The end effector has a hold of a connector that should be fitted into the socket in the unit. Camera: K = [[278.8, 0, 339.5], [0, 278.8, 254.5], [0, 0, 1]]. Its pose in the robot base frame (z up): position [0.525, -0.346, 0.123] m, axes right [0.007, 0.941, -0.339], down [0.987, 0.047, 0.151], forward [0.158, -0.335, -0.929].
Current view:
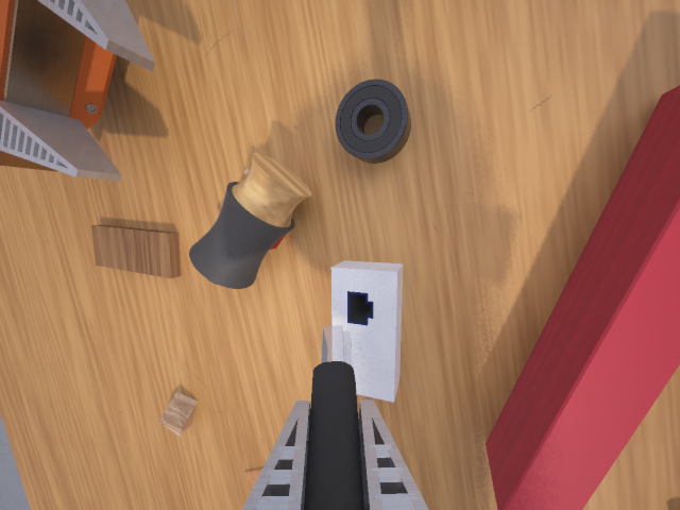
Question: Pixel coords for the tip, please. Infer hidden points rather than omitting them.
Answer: (334, 336)

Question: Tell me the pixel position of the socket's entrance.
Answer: (357, 308)

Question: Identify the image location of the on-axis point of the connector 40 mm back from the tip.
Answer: (335, 477)

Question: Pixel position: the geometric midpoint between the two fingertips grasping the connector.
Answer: (334, 415)

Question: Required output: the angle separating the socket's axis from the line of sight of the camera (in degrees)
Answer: 25°

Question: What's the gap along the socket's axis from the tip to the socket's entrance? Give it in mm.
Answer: 21 mm

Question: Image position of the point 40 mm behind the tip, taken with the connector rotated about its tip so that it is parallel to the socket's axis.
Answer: (268, 414)

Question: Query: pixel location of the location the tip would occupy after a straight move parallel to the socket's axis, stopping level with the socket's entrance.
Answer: (352, 315)

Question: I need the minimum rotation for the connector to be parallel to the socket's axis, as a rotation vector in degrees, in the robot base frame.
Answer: [19, -27, 0]

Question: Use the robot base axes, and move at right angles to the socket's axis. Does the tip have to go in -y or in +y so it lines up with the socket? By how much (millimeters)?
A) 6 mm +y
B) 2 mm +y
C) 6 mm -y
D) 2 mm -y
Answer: B

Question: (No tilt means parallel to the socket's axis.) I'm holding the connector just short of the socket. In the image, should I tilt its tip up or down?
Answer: Down

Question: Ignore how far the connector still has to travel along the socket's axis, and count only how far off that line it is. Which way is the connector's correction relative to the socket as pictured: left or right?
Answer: Right

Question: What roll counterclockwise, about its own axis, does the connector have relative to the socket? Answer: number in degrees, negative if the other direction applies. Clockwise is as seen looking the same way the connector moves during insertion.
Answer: 2

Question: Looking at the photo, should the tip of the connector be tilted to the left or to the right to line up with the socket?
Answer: To the right.

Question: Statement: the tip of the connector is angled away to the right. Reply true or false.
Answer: false

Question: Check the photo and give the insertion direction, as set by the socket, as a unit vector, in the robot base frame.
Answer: [0.00, 0.00, -1.00]

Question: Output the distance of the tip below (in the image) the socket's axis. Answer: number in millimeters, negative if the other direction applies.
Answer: 3

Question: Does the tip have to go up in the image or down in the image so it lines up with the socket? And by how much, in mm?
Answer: up, 3 mm

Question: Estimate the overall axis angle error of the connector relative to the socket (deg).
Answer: 33°
